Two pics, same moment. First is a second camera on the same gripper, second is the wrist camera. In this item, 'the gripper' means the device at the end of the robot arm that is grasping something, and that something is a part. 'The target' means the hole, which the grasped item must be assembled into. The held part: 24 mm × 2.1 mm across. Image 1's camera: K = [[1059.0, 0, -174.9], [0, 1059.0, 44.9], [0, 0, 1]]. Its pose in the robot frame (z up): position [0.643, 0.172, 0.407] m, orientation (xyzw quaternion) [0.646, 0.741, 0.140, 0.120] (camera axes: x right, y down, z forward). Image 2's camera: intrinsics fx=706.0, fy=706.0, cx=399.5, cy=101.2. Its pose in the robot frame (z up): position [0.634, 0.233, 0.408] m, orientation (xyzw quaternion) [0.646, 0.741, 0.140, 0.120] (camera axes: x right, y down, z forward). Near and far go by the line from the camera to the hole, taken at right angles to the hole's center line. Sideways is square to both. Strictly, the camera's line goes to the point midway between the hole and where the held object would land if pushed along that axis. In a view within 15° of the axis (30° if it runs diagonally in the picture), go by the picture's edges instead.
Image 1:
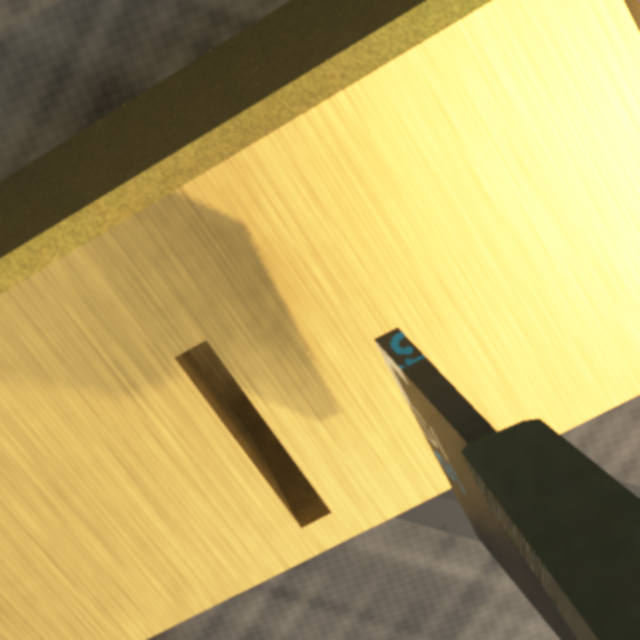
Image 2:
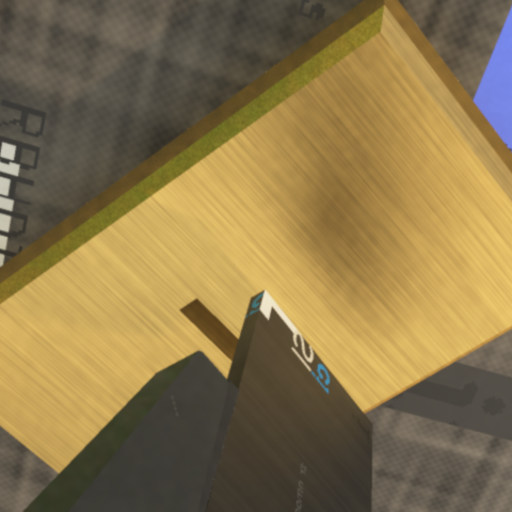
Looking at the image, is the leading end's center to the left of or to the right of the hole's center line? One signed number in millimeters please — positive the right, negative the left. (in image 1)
13.4
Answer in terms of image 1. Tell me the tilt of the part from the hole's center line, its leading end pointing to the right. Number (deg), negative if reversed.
-3
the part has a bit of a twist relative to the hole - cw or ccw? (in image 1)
cw
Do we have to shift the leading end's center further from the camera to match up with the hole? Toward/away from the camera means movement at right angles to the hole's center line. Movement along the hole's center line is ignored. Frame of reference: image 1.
Yes
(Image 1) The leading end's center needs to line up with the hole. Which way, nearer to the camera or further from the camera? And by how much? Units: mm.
Further, 0.7 mm
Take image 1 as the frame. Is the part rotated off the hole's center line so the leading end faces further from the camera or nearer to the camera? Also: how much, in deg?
Further, 1°
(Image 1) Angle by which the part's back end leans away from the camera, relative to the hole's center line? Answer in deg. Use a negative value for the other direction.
-1
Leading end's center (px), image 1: (438, 435)
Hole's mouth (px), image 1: (255, 437)
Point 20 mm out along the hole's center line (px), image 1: (355, 622)
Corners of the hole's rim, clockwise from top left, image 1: (174, 357), (206, 339), (332, 512), (301, 528)
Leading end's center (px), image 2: (314, 362)
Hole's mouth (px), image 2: (248, 363)
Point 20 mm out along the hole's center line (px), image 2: (214, 486)
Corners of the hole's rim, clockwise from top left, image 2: (178, 309), (197, 298), (313, 413), (296, 423)
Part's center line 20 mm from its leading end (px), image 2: (296, 497)
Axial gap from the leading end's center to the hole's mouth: 9.0 mm
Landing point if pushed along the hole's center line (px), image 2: (321, 315)
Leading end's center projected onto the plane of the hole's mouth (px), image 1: (385, 366)
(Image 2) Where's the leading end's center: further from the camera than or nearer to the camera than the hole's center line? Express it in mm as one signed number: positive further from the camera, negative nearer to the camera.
-10.5
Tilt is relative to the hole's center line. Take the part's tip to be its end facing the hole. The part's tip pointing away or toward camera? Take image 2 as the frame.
away
